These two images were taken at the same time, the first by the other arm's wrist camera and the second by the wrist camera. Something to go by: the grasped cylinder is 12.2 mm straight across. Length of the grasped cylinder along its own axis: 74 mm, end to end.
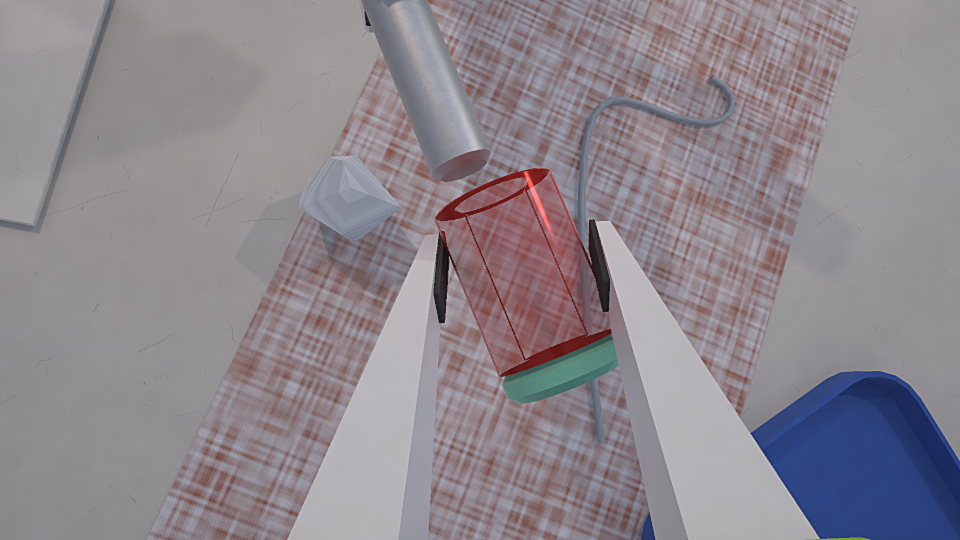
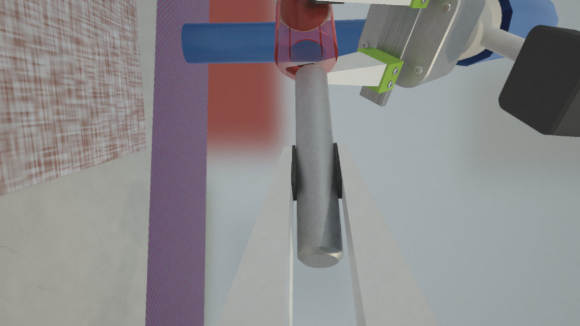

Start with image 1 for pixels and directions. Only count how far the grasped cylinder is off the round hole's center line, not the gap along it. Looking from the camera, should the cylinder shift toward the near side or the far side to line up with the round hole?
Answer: Far side
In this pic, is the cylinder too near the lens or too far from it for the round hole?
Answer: Too near
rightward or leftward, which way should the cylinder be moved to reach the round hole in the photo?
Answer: rightward
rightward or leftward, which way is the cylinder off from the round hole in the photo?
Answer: leftward
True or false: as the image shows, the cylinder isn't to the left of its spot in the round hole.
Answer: False
